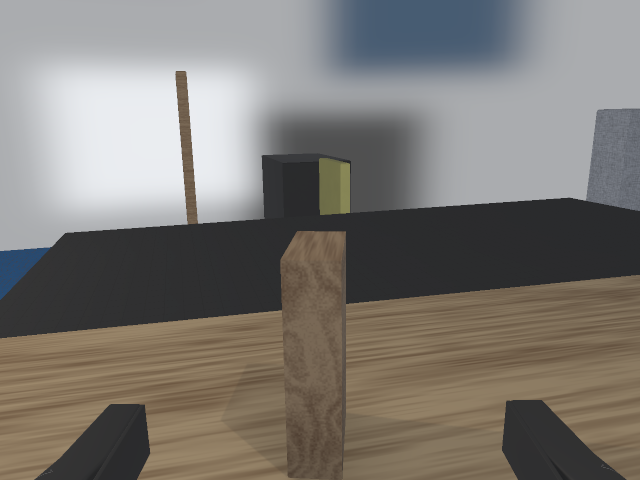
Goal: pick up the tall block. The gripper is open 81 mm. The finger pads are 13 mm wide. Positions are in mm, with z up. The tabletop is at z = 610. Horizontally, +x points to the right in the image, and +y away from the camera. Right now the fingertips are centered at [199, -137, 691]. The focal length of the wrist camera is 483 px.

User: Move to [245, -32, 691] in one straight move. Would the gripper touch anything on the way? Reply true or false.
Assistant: true

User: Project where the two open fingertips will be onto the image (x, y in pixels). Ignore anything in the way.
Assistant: [336, 278] and [521, 276]
